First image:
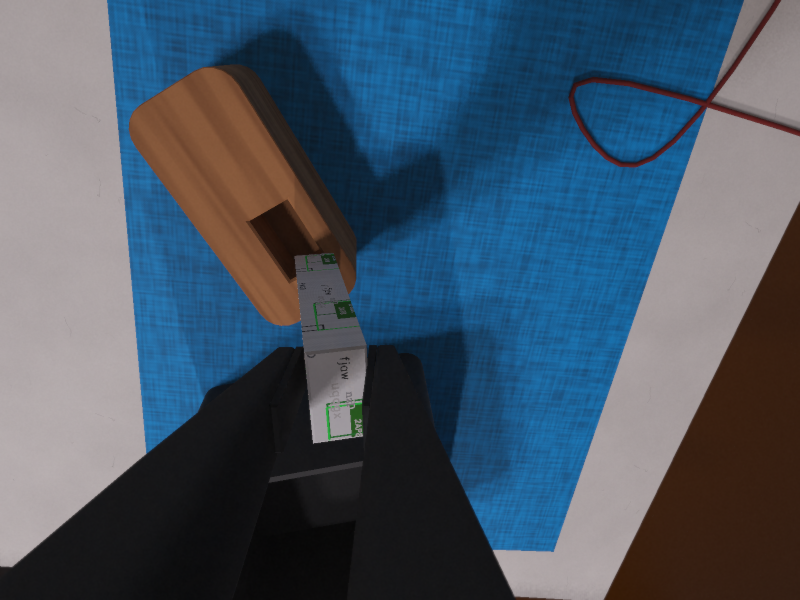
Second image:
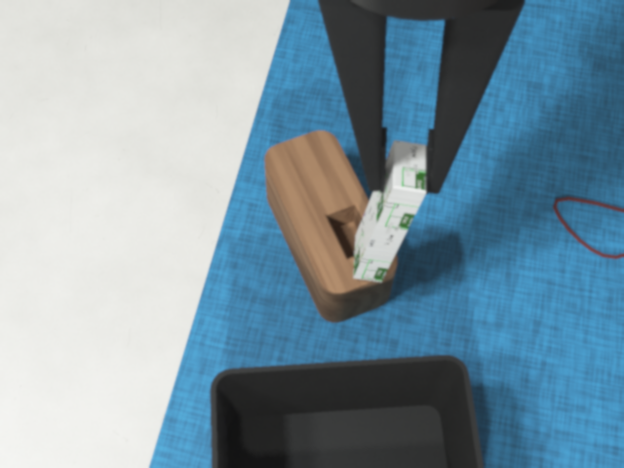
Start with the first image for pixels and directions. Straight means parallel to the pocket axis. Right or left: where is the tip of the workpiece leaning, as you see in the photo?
left
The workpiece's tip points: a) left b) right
a
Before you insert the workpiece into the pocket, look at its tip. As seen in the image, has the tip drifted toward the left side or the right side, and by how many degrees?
The left side, 6 degrees
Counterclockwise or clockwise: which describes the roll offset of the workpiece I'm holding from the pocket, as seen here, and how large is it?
Clockwise, 28°.
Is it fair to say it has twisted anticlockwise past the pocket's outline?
No
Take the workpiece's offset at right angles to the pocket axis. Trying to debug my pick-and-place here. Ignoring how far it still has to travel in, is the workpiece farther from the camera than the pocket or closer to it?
Farther
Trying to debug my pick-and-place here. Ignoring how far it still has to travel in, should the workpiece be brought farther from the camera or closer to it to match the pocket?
Closer
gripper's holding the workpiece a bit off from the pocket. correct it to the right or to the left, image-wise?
to the left
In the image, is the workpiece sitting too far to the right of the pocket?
Yes
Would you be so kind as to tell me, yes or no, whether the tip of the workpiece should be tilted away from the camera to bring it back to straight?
No
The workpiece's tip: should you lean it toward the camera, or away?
toward
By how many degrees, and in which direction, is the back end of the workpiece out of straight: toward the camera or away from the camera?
7°, toward the camera
